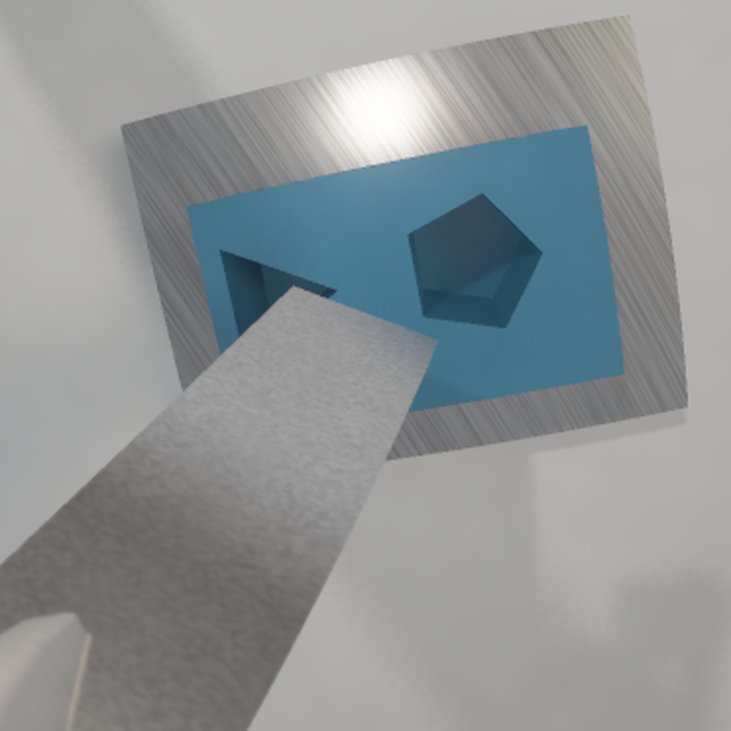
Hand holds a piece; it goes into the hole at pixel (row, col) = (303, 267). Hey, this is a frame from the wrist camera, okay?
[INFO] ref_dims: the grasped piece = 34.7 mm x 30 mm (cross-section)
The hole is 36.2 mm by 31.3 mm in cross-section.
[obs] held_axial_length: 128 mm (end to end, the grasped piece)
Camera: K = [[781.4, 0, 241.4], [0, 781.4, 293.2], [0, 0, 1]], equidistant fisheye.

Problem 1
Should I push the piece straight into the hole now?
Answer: No. Swing the piece's tail end 10 deg right and 10 deg up in the image, pivoting on its tip. Move the piece 29.0 mm left and 0.8 mm up in the image. Then push it straight in.
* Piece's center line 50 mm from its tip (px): (273, 466)
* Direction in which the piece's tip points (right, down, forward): [0.39, -0.33, 0.86]
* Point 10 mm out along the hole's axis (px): (260, 310)
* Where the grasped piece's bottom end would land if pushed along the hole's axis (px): (368, 310)
